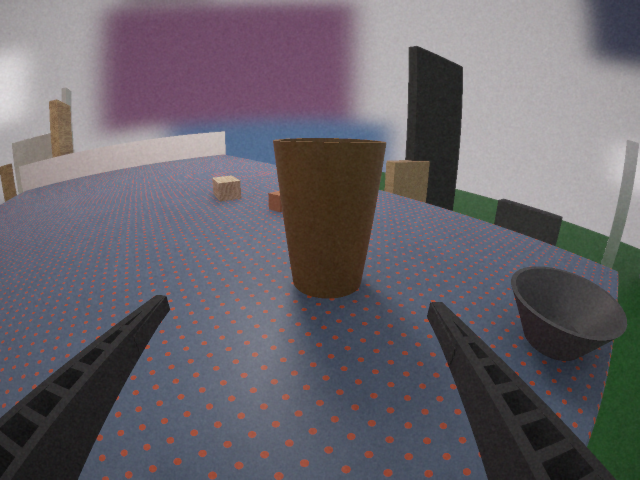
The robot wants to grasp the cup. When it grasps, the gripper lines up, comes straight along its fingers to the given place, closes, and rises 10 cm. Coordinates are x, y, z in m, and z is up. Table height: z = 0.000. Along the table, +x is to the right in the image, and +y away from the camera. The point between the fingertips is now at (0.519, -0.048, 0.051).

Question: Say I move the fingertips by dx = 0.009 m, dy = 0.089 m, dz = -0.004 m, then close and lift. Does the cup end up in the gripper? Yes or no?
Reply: No

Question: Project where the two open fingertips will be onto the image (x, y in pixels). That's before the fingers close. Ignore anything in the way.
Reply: (241, 233) and (396, 235)

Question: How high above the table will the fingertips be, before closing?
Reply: 0.047 m

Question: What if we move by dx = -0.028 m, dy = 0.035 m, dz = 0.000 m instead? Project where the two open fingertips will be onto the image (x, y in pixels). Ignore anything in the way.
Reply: (151, 262) and (347, 268)

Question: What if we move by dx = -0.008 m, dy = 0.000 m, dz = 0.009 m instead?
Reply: (146, 282) and (411, 290)

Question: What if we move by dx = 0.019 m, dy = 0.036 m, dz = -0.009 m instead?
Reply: (236, 279) and (436, 281)

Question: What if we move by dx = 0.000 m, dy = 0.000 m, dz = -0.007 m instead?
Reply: (172, 316) and (424, 323)

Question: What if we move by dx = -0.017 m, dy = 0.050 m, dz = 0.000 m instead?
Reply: (181, 250) and (366, 254)

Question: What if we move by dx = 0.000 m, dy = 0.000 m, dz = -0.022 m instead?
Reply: (180, 343) and (417, 351)

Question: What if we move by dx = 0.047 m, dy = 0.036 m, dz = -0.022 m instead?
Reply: (293, 304) and (477, 300)

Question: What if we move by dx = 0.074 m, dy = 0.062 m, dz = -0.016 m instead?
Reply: (343, 270) and (495, 268)
